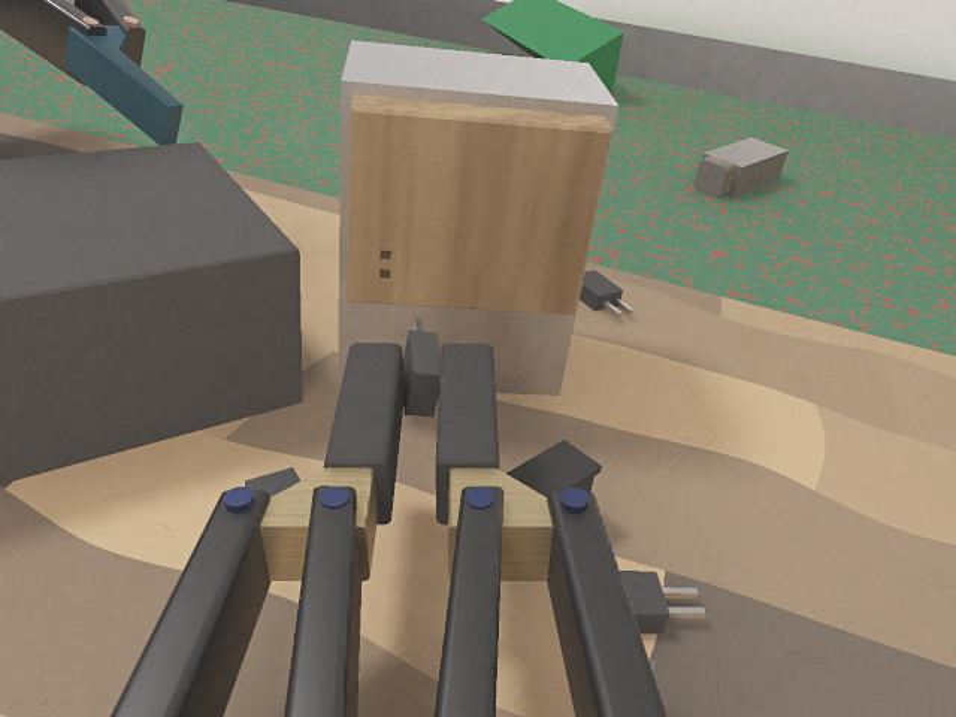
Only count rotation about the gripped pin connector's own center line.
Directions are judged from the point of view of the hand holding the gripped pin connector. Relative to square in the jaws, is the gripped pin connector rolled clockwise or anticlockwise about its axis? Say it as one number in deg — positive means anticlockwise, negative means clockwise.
-12
